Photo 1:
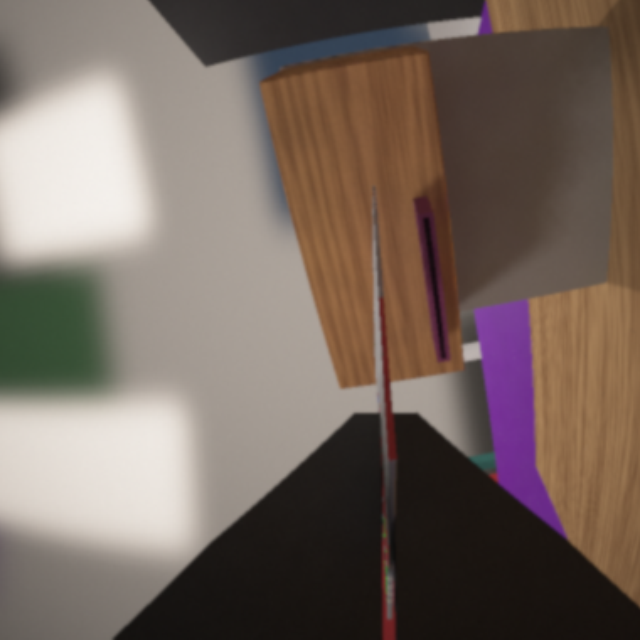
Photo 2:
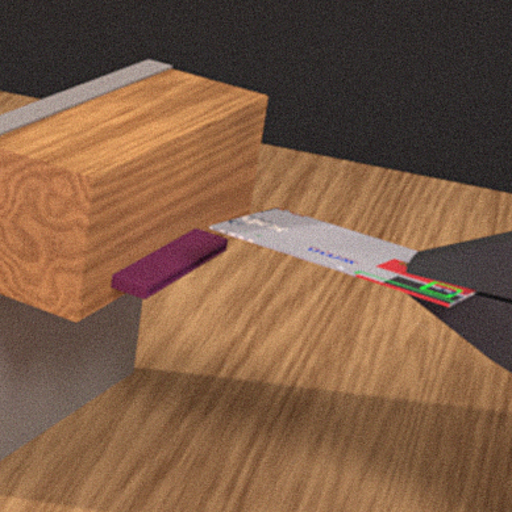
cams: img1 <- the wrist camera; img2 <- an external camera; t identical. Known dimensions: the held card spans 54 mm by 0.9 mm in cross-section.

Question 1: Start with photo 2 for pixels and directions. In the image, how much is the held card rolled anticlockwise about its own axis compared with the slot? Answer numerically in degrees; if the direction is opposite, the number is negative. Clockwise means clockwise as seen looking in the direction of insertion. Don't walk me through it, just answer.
-9.0

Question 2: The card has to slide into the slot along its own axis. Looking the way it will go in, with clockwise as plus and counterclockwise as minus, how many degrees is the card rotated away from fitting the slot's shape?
+9.0°

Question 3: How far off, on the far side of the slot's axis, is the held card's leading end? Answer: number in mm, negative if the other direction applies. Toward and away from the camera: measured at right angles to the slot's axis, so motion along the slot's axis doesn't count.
8

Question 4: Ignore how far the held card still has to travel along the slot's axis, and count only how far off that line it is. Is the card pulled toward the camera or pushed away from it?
pushed

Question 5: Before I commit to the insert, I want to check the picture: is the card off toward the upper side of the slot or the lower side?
It's off toward the upper side in the picture.

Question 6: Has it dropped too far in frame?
No
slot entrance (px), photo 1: (436, 295)
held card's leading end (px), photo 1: (375, 274)
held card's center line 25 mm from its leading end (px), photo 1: (377, 326)
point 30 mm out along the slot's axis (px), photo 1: (451, 354)
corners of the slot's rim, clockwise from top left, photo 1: (422, 219), (429, 218), (446, 357), (441, 358)
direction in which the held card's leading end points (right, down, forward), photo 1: [-0.05, -0.43, 0.90]
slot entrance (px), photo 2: (188, 268)
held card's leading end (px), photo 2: (244, 217)
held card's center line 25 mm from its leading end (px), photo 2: (308, 237)
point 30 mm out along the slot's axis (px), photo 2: (264, 294)
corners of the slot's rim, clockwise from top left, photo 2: (148, 289), (225, 243), (224, 248), (147, 294)
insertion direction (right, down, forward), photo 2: [-0.83, -0.33, 0.44]
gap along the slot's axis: 10 mm
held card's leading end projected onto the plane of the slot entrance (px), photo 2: (218, 209)
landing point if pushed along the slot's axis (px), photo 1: (374, 257)
